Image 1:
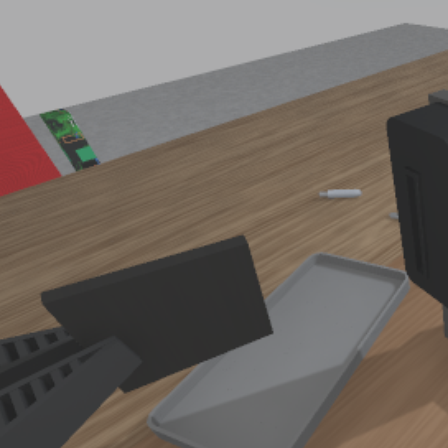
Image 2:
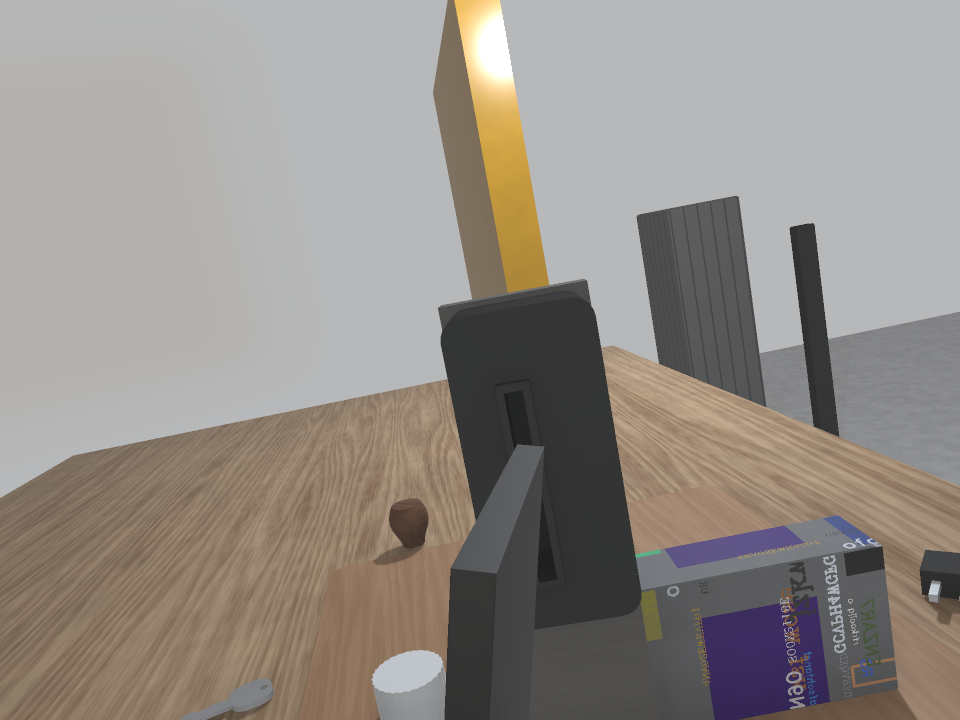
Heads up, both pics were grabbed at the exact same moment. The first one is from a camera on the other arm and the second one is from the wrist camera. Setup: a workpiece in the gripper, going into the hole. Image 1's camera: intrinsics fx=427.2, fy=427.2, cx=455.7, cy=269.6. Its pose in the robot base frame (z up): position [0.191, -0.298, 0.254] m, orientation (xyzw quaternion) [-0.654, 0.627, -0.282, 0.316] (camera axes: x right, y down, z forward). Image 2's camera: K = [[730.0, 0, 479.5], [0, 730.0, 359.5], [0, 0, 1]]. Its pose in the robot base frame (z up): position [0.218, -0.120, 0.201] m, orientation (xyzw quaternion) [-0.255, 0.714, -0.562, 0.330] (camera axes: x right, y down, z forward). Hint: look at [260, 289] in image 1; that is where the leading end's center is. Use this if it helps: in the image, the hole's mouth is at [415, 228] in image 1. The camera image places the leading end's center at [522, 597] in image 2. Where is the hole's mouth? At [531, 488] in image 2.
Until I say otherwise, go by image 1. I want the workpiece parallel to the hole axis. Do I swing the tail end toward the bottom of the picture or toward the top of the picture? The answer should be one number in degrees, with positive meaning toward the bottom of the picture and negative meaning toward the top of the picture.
8

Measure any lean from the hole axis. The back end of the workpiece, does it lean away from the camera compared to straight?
Yes

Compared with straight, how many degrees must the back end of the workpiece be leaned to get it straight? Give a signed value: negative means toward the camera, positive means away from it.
-3°

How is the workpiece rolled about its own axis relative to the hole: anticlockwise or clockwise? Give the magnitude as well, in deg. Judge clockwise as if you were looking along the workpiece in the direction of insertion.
13 degrees clockwise

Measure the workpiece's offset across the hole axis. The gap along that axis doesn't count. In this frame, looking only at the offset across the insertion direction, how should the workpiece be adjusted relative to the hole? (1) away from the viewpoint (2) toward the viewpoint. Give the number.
1

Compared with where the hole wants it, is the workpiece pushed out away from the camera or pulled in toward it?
Pulled in
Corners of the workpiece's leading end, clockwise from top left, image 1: [243, 234], [248, 243], [273, 333], [269, 325]
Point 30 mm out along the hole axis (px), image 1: [367, 253]
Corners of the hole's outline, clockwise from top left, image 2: [503, 393], [522, 390], [557, 579], [539, 582]
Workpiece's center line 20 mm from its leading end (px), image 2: [508, 649]
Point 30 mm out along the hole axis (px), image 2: [534, 526]
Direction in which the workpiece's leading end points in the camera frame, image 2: [0.17, -0.11, 0.98]
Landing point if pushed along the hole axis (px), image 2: [517, 468]
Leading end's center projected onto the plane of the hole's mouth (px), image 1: [410, 215]
